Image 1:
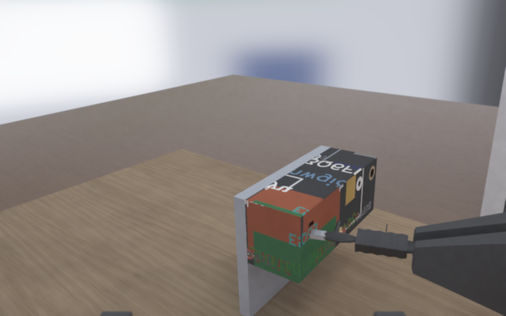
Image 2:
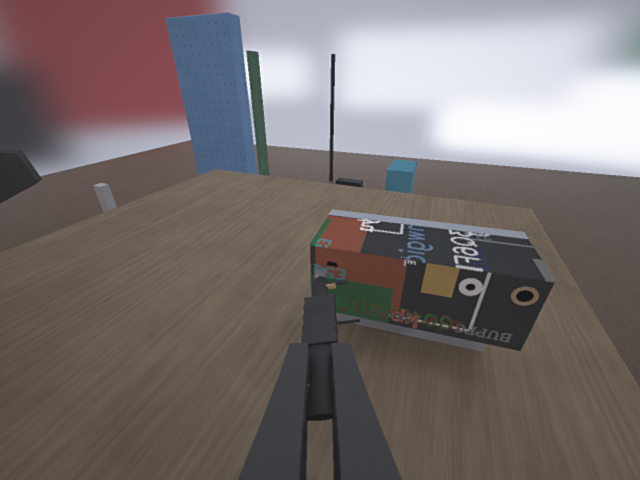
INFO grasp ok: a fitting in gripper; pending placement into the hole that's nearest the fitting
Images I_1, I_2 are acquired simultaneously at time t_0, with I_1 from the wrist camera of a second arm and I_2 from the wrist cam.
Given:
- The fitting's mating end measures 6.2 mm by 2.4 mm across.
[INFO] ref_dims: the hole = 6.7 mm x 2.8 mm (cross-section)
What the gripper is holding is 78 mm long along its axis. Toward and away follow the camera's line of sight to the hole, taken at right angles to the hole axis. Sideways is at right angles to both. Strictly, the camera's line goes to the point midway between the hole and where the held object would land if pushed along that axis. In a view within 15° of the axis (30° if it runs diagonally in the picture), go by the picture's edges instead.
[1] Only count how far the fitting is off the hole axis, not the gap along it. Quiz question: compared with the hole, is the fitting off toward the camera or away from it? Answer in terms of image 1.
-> Toward it
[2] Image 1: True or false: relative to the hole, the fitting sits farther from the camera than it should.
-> False
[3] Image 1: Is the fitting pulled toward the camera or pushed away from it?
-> pulled
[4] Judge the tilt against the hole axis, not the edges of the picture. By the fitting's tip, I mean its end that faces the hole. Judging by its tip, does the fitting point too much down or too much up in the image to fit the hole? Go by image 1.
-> down
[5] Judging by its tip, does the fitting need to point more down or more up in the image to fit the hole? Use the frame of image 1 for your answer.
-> up
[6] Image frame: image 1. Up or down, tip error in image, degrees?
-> Down 10°
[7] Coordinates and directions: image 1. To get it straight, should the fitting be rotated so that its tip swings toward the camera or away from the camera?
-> Away from the camera
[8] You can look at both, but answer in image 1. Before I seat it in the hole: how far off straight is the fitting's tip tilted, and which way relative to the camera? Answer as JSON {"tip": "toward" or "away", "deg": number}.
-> {"tip": "toward", "deg": 14}
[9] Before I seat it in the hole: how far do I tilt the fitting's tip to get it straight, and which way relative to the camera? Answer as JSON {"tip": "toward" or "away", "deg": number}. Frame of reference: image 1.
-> {"tip": "away", "deg": 14}
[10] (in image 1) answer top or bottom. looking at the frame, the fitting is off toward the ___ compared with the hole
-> bottom
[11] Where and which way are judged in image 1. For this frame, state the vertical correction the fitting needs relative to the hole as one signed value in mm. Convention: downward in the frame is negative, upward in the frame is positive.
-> +5.2 mm
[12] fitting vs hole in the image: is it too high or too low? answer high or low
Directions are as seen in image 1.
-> low
